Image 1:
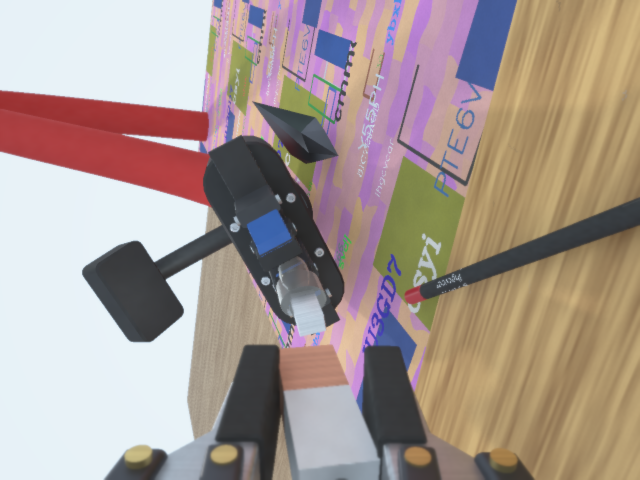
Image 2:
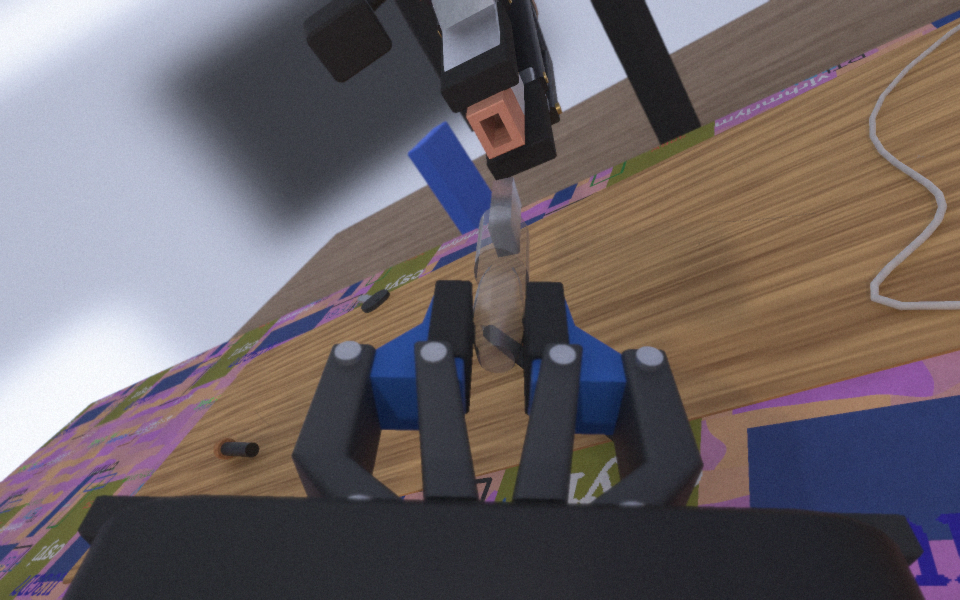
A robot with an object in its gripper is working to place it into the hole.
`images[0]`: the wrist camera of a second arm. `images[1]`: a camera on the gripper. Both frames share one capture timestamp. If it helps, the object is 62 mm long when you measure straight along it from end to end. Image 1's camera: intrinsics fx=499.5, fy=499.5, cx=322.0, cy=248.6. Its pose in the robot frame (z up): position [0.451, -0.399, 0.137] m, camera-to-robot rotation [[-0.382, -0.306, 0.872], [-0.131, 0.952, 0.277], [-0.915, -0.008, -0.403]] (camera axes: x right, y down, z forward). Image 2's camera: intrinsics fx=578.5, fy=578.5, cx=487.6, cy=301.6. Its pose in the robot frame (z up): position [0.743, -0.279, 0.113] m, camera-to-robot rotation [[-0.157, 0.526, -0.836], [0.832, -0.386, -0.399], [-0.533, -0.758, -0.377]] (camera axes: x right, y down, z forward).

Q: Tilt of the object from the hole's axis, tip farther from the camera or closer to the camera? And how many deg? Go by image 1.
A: Farther, 1°
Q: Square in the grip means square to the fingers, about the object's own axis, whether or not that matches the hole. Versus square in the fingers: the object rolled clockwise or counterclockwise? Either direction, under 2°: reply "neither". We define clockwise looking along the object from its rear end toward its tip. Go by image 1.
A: Counterclockwise
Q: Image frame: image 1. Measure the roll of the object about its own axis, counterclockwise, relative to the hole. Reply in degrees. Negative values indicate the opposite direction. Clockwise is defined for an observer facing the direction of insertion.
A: -10
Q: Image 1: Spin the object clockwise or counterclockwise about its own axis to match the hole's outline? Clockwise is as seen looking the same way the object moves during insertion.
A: Counterclockwise
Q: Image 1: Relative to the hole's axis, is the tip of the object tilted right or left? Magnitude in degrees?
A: 0°
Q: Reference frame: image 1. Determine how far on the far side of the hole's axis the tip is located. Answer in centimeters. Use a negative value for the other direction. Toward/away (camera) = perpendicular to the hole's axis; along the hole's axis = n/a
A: 0.30
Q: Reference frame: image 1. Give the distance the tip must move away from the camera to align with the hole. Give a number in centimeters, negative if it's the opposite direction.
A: -0.30
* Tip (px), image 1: x=312, y=326
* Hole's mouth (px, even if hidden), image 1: x=304, y=365
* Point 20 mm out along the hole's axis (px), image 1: x=295, y=333
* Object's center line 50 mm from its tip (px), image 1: x=293, y=272
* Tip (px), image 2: x=507, y=192
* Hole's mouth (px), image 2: x=495, y=131
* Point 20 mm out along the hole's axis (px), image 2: x=493, y=163
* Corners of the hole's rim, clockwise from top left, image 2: x=479, y=121, x=498, y=112, x=512, y=140, x=493, y=148
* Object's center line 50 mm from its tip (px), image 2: x=499, y=317
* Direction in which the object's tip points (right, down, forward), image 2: [0.06, -0.68, 0.73]
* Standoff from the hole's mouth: 2.64 cm
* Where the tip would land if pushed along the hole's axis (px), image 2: x=508, y=147
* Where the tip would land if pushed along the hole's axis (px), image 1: x=326, y=367
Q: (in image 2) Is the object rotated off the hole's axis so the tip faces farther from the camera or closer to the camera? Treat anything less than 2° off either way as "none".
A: none
